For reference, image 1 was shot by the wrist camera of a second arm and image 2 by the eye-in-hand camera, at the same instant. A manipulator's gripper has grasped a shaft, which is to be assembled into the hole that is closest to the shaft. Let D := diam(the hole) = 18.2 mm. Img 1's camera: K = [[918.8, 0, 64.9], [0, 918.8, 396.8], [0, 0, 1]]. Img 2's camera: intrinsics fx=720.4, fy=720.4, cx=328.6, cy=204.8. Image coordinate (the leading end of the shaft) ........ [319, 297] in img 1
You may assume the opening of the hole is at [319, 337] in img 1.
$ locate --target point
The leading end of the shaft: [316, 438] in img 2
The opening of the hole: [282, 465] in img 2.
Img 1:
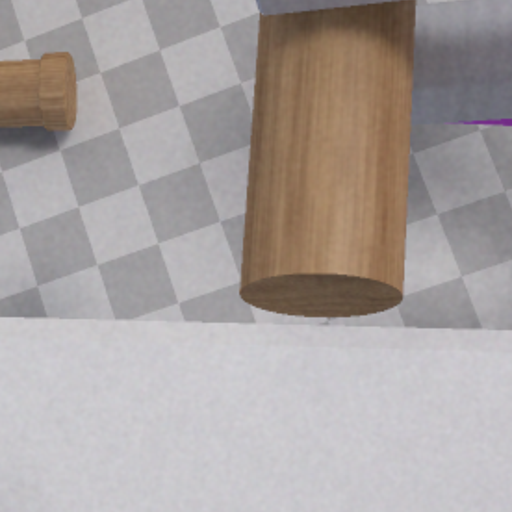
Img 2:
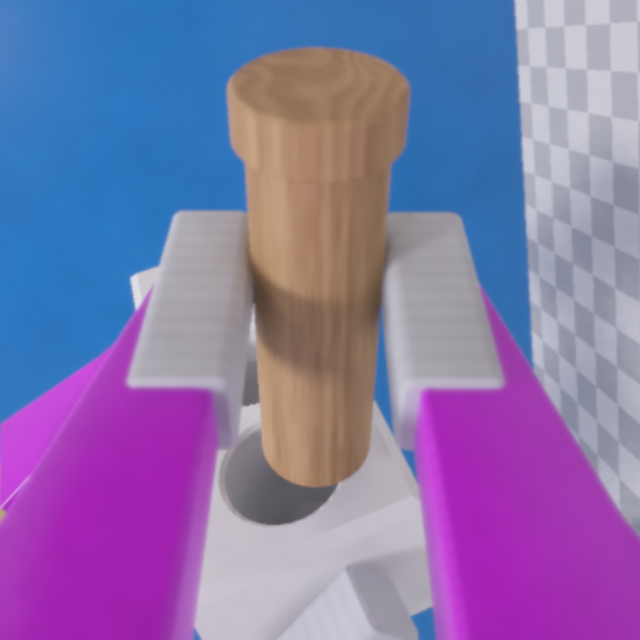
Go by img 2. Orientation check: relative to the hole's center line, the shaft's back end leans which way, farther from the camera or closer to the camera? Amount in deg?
closer, 3 degrees
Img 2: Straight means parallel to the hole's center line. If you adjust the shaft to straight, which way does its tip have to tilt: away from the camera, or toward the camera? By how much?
Toward the camera, 3 degrees
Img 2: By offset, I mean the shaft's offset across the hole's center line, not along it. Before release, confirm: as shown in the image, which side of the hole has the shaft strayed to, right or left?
Right
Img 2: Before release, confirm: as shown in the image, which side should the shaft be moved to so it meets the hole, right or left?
Left
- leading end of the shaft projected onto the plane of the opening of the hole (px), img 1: [317, 341]
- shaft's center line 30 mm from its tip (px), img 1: [335, 23]
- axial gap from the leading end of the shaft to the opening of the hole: 4.4 mm
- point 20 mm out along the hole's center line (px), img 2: [252, 376]
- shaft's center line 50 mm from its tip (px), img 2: [318, 144]
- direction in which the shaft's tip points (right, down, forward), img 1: [-0.10, 0.98, -0.16]
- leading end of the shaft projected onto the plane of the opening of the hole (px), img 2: [321, 457]
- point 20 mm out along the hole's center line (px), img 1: [326, 125]
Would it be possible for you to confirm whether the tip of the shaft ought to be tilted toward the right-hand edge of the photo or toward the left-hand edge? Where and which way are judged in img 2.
It ought to be tilted toward the right-hand edge.
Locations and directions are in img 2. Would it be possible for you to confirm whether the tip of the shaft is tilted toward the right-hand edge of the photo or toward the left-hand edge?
It is tilted toward the left-hand edge.
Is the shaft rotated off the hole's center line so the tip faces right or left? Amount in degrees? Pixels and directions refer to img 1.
left, 1 degree
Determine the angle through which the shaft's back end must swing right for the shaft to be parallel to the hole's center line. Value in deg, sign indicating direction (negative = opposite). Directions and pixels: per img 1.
-1
